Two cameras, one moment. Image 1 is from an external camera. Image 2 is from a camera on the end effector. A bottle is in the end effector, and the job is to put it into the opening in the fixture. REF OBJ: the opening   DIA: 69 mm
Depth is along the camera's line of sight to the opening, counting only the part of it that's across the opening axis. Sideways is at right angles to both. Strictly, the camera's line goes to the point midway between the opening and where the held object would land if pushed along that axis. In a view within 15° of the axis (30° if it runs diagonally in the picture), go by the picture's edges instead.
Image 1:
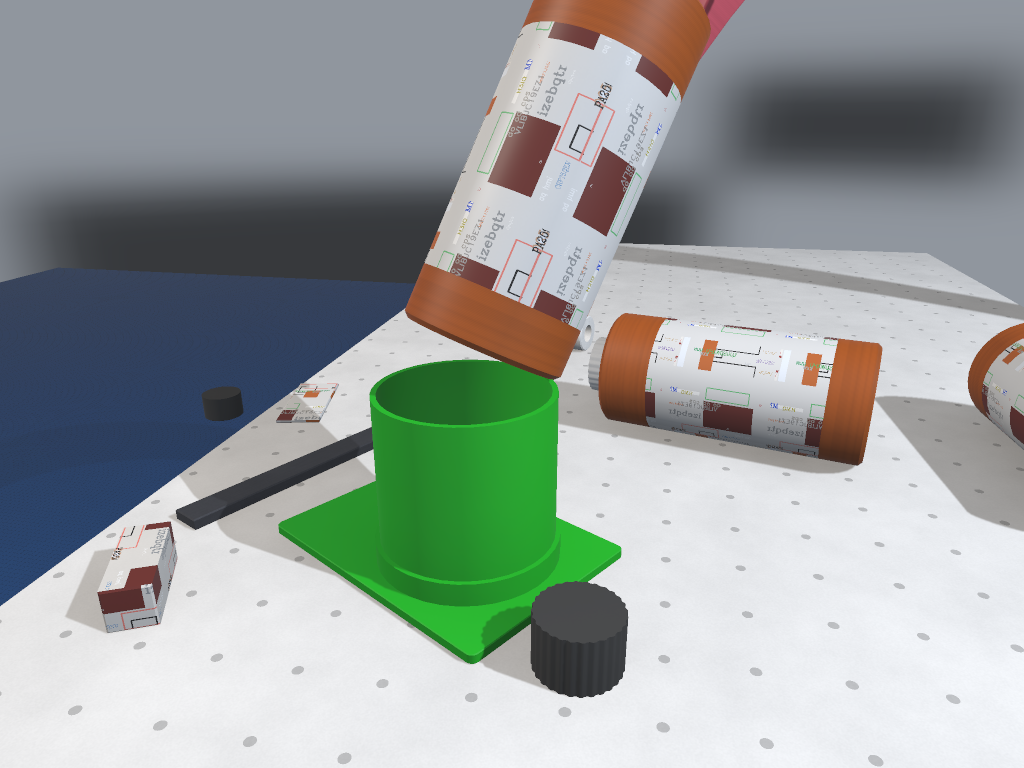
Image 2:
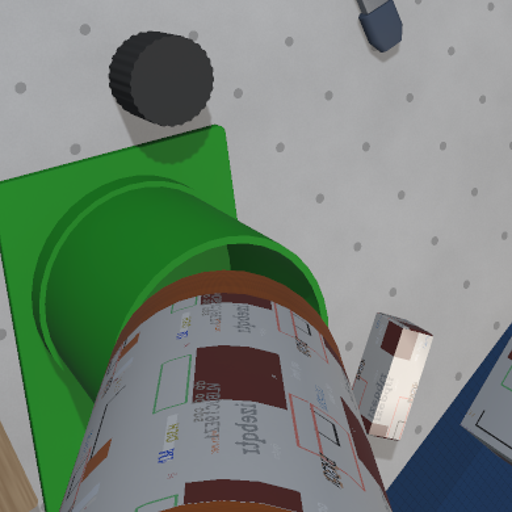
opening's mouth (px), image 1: [464, 389]
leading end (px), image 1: [481, 348]
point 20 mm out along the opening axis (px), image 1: [463, 340]
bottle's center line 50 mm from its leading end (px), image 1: [532, 228]
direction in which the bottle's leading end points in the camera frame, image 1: [-0.40, 0.92, 0.08]
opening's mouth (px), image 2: [226, 358]
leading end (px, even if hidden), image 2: [225, 386]
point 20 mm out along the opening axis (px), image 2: [259, 388]
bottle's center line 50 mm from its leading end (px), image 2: [225, 486]
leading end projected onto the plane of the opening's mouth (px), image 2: [201, 363]
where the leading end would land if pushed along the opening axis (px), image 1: [482, 385]

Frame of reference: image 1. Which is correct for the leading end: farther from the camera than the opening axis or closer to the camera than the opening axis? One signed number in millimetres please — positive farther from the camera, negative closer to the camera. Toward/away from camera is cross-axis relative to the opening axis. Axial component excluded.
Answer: +4.5

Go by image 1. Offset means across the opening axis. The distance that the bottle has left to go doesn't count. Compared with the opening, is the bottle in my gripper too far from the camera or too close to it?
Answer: It's too far from the camera.

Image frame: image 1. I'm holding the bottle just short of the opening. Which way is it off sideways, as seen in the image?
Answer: Right.

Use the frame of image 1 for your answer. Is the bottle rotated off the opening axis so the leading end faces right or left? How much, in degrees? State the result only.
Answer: left, 24 deg

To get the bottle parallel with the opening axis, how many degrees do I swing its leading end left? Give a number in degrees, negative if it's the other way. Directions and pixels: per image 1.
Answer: -24

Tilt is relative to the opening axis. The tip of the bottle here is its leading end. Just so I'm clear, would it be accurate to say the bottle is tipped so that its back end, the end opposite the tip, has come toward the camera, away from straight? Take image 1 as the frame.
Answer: No

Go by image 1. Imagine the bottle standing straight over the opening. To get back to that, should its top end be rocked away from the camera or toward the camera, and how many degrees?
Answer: Toward the camera, 14 degrees.
